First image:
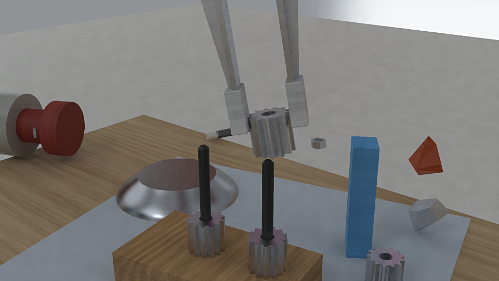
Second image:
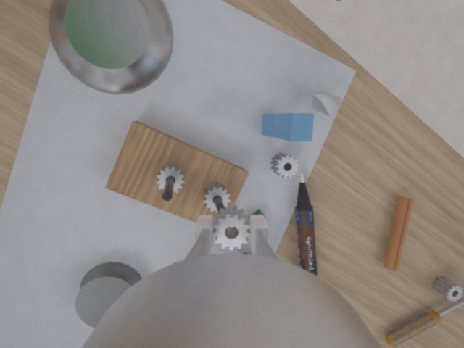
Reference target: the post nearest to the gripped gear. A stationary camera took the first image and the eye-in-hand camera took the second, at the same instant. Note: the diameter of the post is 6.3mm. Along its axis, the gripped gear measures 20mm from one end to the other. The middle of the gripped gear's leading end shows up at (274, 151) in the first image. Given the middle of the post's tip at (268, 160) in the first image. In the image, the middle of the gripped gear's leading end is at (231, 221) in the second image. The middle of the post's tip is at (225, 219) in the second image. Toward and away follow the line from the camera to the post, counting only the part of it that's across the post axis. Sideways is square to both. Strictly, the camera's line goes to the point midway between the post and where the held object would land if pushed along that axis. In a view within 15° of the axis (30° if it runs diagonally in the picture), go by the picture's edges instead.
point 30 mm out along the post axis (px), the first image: (268, 105)
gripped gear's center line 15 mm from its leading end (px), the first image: (270, 123)
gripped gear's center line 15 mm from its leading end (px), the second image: (231, 229)
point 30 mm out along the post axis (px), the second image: (233, 239)
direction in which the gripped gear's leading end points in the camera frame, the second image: [0.00, -0.15, 0.99]
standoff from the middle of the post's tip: 5 mm
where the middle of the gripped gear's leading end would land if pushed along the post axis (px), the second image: (230, 218)
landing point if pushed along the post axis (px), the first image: (274, 159)

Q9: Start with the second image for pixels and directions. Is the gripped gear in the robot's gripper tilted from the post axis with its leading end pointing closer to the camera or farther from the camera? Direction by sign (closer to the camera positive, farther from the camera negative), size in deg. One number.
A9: -6

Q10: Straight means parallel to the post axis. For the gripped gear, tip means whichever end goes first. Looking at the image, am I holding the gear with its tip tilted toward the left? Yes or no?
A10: No

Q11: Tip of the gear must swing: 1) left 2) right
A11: 1
